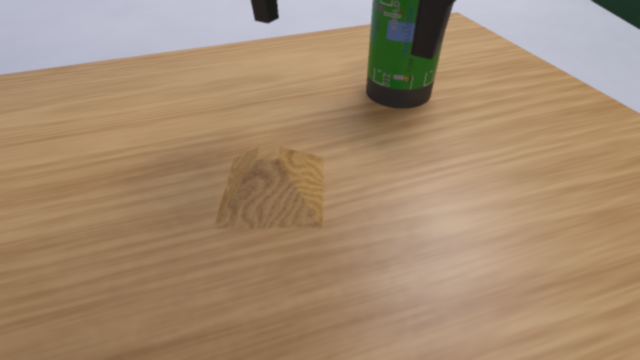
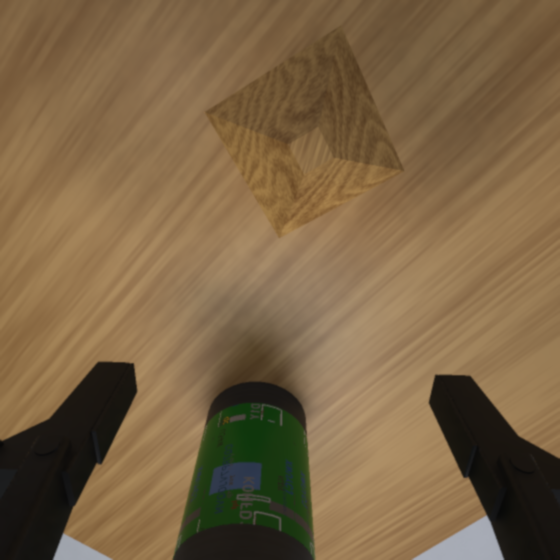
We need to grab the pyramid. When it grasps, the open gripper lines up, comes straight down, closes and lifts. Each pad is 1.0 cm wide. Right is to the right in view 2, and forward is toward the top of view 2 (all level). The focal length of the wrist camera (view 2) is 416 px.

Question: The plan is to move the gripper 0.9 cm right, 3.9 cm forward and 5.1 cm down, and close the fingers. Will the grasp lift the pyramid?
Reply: No.

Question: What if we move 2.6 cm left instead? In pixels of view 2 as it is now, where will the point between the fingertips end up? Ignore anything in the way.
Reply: (188, 382)

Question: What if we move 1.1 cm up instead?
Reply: (284, 410)
